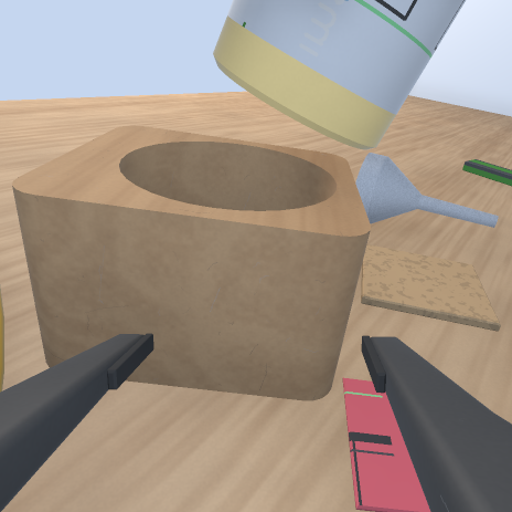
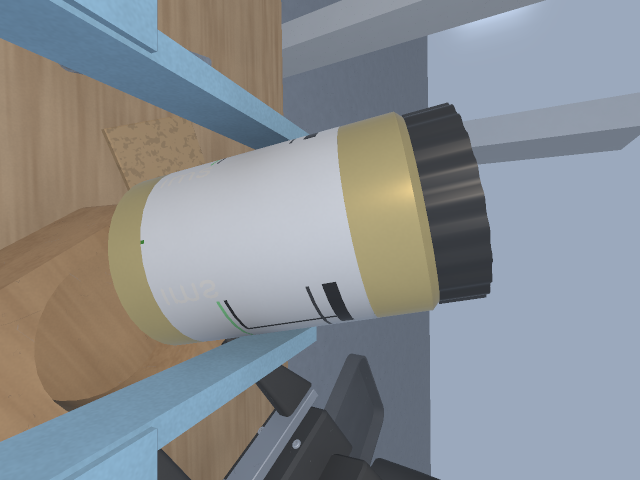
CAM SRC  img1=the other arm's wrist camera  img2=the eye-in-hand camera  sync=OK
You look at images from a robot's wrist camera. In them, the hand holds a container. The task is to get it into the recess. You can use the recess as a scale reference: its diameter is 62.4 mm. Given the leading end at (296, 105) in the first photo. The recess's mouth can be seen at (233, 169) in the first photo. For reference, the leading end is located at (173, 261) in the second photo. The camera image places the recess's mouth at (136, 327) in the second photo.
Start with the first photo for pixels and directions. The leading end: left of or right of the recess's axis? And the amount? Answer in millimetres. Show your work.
Leading end at (296, 105), recess at (233, 169)
Gap along the axis ≈ 17.6 mm
Pushed straight in, it lands at (288, 159)
Its miss has a component of 54.3 px right
Scale that way ≈ 3.17 px/mm
Offset = 54.3 / 3.17 = 17.1 mm
Answer: Right, 17.1 mm
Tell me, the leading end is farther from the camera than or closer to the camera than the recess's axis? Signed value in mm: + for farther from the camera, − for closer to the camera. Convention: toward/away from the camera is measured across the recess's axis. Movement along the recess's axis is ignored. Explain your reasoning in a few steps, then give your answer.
The first photo: leading end at (296, 105), recess at (233, 169)
The second photo: leading end at (173, 261), recess at (136, 327)
Let g be the gap along the axis, d the offset away from the first photo's camera, and s the offset to the right in the first photo
s ≈ 17.2 mm
In the first photo it looks 21.9 mm out along the axis: 0.96 g + 0.29 d - 0.02 s = 21.9
In the second photo it looks 3.6 mm out along the axis: 0.55 g - 0.72 d + 0.42 s = 3.6
Solving: g = 17.6 mm, d = 18.5 mm
Answer: +18.5
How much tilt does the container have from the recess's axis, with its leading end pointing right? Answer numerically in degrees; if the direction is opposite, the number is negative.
-20
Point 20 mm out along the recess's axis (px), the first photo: (238, 98)
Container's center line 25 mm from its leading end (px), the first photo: (335, 25)
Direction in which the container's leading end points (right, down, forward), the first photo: [-0.46, 0.78, 0.42]
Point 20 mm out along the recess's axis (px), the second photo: (170, 335)
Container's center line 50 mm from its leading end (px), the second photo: (305, 233)
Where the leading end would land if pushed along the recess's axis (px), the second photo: (143, 259)
